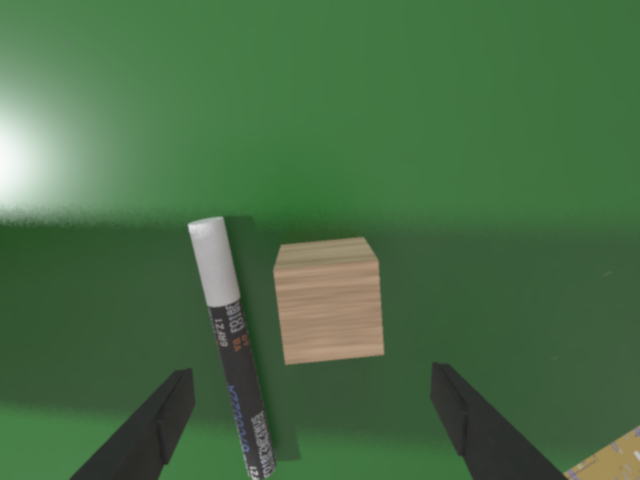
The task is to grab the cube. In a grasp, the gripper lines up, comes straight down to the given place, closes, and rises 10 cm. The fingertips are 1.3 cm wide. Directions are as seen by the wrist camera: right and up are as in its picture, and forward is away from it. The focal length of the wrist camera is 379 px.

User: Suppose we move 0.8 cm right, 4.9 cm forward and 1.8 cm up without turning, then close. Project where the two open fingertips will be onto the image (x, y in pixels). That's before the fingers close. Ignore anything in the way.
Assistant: (249, 302) and (417, 299)

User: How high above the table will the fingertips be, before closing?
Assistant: 2.6 cm

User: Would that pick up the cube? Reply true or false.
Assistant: true

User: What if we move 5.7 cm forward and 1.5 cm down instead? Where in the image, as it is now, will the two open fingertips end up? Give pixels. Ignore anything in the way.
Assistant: (234, 370) and (395, 366)

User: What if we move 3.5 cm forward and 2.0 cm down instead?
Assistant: (222, 400) and (405, 395)

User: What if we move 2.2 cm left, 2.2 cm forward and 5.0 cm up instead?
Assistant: (153, 229) and (354, 226)

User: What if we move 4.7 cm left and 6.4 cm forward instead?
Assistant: (141, 334) and (296, 331)

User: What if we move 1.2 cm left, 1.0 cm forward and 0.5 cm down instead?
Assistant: (167, 389) and (386, 384)
